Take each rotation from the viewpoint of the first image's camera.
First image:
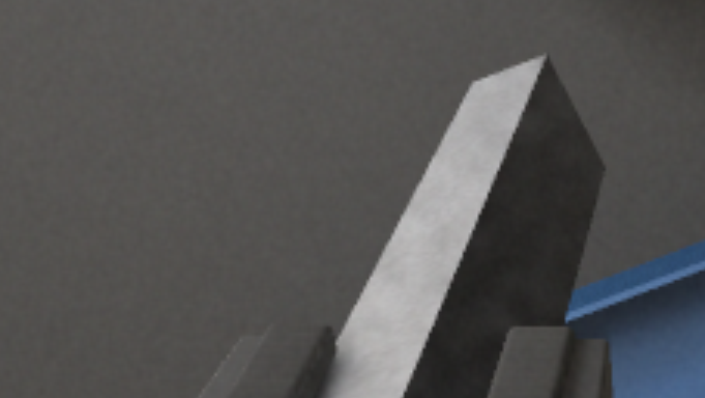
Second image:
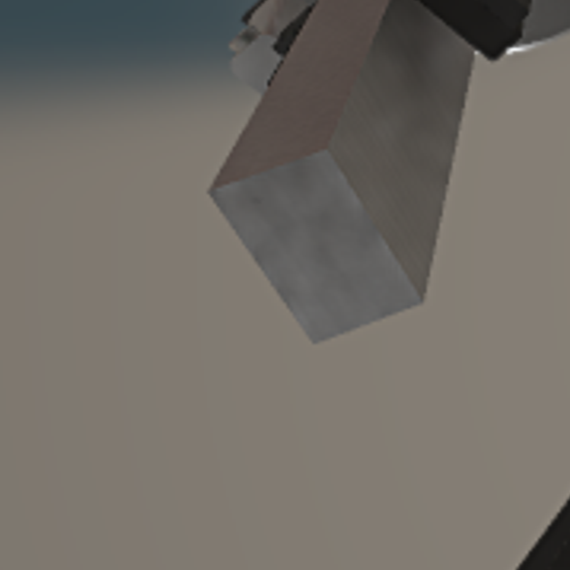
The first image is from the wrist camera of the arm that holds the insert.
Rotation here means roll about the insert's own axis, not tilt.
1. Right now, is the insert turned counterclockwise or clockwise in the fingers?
Counterclockwise
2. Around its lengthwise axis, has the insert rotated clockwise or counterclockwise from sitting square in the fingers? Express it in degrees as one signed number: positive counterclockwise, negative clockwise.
+22.2
